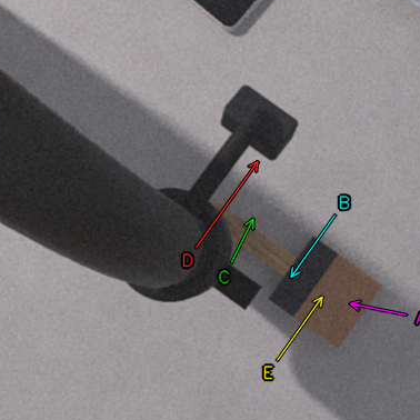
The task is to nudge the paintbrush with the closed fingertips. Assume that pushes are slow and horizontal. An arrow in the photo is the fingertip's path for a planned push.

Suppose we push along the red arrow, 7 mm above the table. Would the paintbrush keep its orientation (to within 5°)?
No.
